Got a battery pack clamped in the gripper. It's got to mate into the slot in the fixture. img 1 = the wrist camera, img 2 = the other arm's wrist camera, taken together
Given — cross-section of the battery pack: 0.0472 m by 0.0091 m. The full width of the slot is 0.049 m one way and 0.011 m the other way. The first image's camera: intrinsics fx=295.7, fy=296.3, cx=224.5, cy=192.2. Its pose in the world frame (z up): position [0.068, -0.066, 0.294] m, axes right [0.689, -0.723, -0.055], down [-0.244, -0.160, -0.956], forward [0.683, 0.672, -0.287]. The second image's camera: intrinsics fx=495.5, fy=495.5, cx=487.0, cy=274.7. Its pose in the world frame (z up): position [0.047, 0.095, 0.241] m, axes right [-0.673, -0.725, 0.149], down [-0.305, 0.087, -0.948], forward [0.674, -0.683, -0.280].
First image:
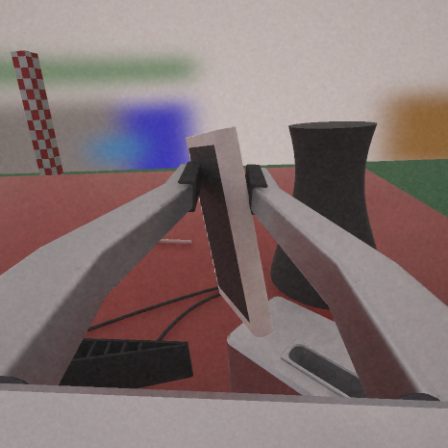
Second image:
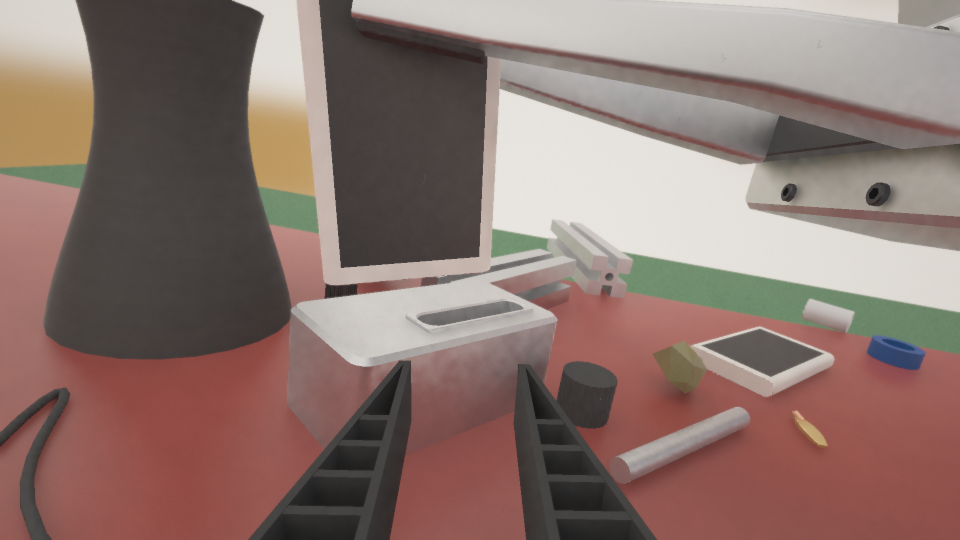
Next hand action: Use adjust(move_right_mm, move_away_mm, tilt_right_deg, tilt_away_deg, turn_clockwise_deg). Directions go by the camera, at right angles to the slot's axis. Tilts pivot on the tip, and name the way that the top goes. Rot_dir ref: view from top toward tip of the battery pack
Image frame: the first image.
adjust(43.9, -9.5, 9, -4, -24)
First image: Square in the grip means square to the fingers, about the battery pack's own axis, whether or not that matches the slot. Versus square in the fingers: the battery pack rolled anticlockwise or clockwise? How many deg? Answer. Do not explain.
anticlockwise, 22 deg
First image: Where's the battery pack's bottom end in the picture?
(243, 308)
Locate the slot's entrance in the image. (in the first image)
(339, 377)
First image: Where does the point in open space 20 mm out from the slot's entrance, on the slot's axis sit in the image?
(342, 340)
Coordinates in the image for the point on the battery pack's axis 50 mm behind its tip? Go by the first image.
(222, 209)
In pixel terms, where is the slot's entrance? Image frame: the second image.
(474, 310)
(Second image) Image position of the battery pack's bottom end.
(410, 272)
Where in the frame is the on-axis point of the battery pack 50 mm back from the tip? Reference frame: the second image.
(406, 85)
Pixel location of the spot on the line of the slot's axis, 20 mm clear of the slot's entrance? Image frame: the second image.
(482, 260)
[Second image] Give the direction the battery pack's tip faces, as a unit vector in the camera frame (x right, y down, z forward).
[-0.05, 0.91, 0.41]
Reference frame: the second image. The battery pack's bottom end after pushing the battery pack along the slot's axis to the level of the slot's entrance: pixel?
(401, 347)
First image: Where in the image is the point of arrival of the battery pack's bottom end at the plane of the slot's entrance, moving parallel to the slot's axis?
(244, 348)
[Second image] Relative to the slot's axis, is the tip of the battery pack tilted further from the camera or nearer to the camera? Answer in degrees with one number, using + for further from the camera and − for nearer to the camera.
8
